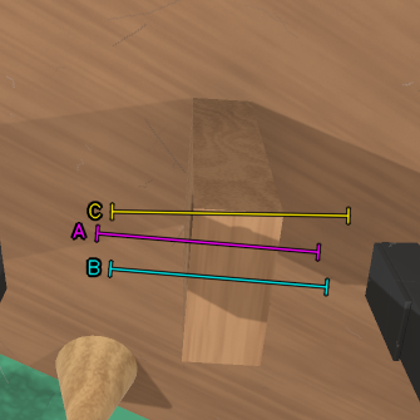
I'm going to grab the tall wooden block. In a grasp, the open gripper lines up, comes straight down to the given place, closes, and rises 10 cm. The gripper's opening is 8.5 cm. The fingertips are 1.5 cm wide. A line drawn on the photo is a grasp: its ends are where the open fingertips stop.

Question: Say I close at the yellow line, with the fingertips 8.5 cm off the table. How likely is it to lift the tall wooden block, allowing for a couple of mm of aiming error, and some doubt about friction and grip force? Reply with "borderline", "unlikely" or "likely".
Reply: likely
